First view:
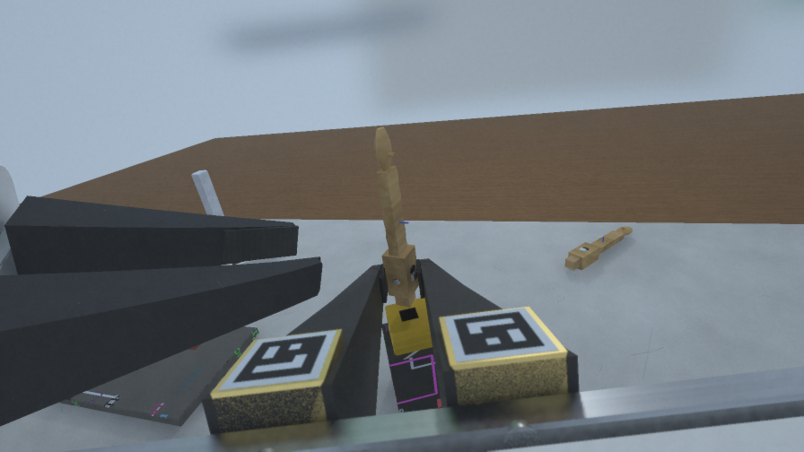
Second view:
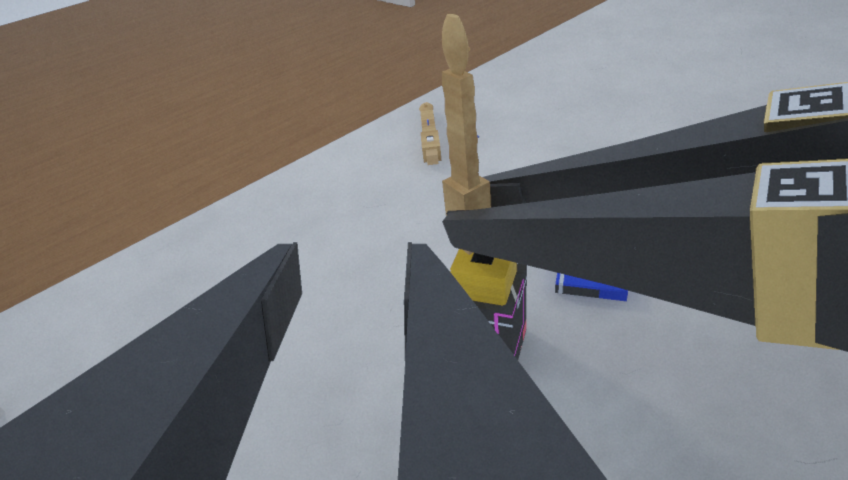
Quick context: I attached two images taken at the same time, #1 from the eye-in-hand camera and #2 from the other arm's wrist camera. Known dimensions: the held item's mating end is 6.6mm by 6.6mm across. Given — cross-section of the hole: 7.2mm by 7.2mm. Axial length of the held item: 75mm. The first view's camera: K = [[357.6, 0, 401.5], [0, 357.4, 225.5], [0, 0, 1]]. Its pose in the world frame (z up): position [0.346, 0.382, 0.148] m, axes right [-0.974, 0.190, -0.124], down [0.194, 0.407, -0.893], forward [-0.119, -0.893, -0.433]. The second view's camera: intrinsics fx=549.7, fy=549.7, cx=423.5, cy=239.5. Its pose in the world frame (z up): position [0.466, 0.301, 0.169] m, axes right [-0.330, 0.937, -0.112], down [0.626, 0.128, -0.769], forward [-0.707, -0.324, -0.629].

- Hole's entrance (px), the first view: (408, 314)
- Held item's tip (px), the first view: (406, 301)
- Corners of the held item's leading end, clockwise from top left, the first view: (402, 295), (415, 298), (410, 307), (396, 305)
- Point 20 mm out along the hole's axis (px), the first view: (402, 275)
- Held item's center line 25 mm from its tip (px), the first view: (398, 252)
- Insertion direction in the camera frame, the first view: [0.12, 0.89, 0.43]
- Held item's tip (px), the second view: (470, 246)
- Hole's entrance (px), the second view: (483, 256)
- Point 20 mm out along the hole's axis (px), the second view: (480, 208)
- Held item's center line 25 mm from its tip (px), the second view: (465, 183)
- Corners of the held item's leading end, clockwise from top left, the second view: (456, 245), (472, 237), (484, 246), (469, 255)
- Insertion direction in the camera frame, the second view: [0.11, 0.77, 0.63]
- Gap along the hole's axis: 3 mm
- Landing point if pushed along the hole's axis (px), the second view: (471, 254)
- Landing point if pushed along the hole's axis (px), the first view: (407, 308)
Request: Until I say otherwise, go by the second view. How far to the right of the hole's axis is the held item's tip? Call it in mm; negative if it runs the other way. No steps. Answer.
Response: -4
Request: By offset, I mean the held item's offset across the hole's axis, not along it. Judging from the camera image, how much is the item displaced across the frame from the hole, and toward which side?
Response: 4 mm toward the left
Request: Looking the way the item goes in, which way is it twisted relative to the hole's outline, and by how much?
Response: Clockwise, 35.4°
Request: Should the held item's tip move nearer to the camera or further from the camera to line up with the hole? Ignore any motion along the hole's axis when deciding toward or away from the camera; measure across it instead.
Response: Nearer
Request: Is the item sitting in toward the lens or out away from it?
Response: out
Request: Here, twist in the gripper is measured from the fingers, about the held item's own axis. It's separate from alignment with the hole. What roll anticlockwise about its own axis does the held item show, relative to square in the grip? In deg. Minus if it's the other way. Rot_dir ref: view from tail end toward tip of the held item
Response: -26.2
